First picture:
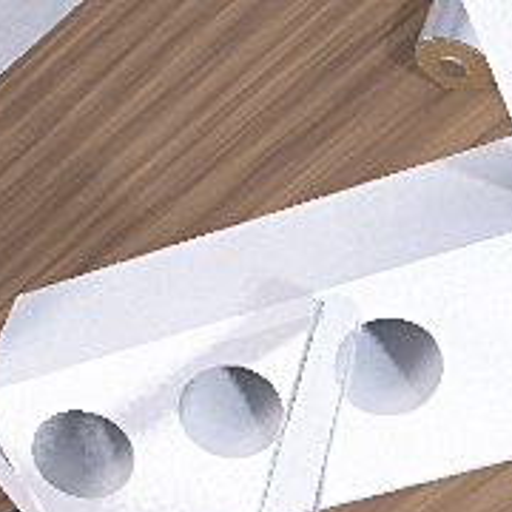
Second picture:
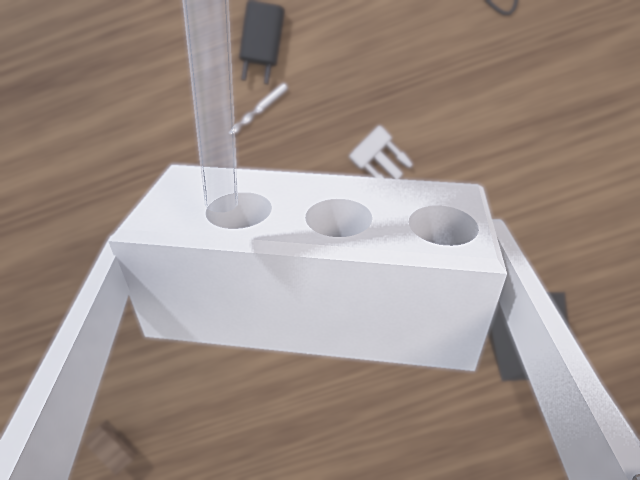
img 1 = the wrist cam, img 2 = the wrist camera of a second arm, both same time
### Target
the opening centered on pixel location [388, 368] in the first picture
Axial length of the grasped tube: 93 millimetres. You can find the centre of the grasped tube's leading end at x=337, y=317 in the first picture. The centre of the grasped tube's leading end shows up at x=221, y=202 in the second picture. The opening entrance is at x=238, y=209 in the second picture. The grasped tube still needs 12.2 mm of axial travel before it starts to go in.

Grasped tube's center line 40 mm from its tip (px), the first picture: x=293, y=490
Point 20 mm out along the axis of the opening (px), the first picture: x=390, y=443
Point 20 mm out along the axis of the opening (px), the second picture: x=227, y=131
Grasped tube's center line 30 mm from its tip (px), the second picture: x=209, y=43
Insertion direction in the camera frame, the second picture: [0.00, 0.78, 0.62]
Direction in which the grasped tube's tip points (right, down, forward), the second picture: [-0.09, 0.75, 0.65]
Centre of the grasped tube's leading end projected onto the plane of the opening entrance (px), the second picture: x=229, y=250
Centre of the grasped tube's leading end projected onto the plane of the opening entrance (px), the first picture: x=339, y=275

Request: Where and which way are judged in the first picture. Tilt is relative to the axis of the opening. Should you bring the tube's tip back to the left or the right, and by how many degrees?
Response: The left, 6°

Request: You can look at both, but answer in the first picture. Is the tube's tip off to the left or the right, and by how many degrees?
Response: The right, 6°

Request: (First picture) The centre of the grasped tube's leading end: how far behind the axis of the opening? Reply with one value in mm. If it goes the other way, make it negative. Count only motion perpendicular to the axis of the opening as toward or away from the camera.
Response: -14.1

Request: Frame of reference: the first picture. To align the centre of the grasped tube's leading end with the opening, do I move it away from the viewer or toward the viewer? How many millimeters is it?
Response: Away, 14.1 mm
